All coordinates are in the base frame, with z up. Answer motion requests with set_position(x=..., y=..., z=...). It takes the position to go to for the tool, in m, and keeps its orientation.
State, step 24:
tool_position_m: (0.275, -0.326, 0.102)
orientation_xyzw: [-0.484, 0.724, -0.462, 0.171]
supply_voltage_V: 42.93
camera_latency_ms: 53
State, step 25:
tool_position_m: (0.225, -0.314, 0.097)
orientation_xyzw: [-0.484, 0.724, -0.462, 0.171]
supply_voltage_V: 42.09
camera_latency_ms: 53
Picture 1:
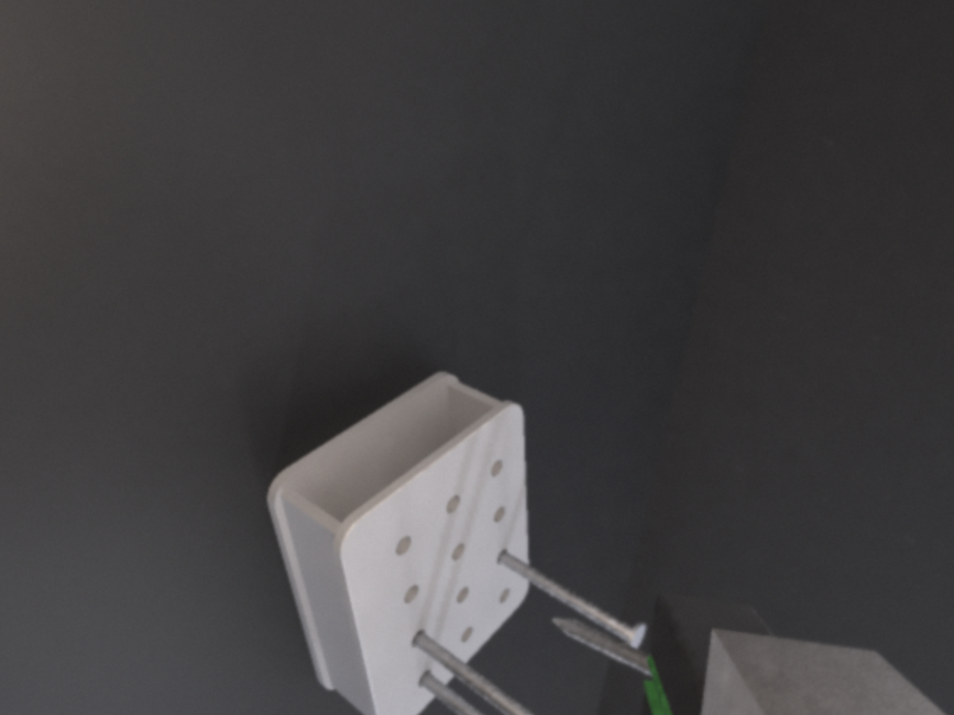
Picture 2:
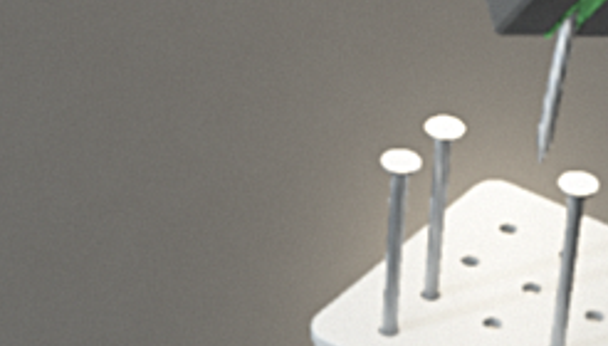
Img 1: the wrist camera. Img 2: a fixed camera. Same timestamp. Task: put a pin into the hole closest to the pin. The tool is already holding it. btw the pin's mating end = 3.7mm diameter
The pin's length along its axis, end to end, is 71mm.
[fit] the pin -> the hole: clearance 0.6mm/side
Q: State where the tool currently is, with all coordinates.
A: (0.225, -0.314, 0.097)
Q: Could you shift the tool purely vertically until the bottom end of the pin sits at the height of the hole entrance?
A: set_position(x=0.225, y=-0.314, z=0.063)
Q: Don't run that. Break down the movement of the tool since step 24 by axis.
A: (-0.050, 0.012, -0.005)
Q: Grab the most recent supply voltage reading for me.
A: 42.09 V
